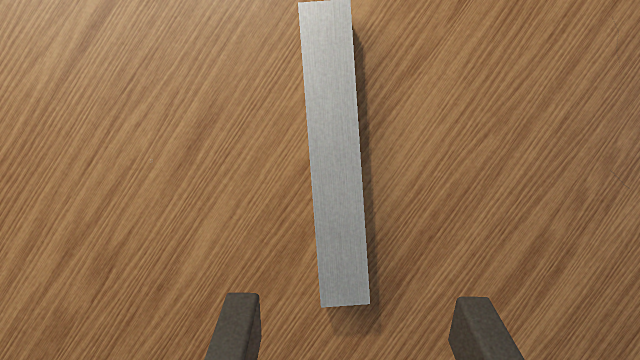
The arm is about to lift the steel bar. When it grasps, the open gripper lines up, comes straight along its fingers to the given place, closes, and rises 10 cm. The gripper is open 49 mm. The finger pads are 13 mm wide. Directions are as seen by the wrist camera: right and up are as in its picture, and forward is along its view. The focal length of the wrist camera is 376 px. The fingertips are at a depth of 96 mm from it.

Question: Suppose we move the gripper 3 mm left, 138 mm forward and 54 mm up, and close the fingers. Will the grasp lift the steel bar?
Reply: Yes
